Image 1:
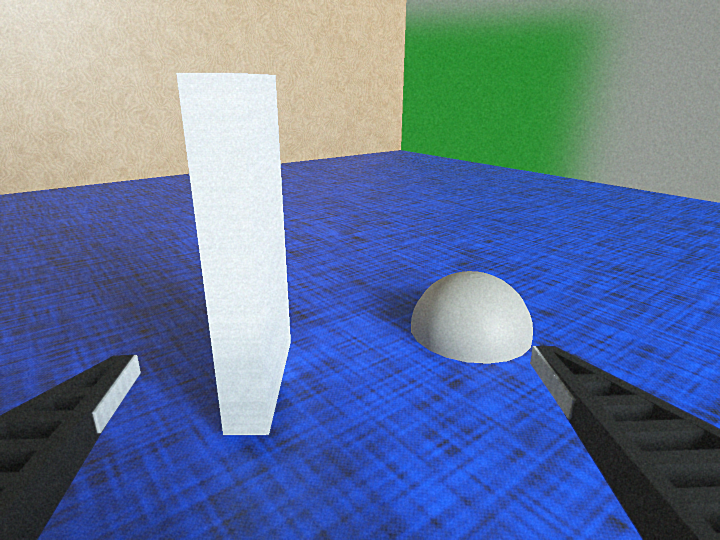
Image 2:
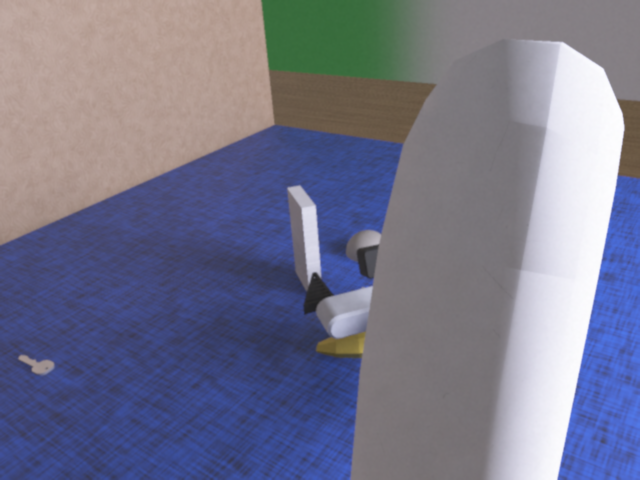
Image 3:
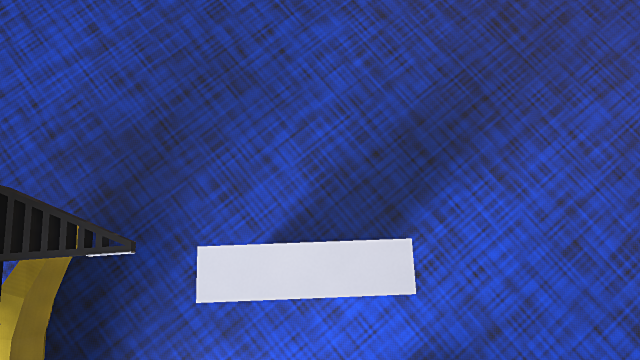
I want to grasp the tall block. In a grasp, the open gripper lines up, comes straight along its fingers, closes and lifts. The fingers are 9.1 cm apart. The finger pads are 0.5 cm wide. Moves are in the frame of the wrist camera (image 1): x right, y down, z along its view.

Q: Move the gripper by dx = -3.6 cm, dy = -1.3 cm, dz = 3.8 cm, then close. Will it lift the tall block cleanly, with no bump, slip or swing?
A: No
